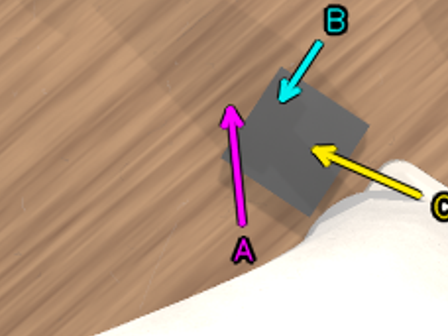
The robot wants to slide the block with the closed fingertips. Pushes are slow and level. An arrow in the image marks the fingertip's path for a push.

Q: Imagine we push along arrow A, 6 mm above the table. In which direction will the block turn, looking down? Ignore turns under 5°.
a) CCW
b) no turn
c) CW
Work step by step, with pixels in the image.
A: The push goes from [242, 223] to [230, 109].
In the image, it goes mostly up.
The center of mass is at [296, 140].
The push's line passes left of the center of mass.
Pushing up, left of the center of mass, turns it clockwise.
Answer: c
